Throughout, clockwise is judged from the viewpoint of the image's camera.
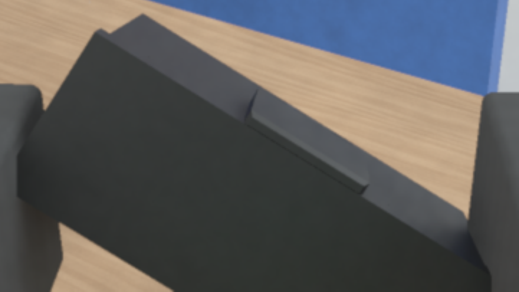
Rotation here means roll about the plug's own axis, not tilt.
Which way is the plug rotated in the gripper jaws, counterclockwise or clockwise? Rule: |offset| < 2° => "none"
Clockwise
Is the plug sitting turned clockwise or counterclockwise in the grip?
Clockwise
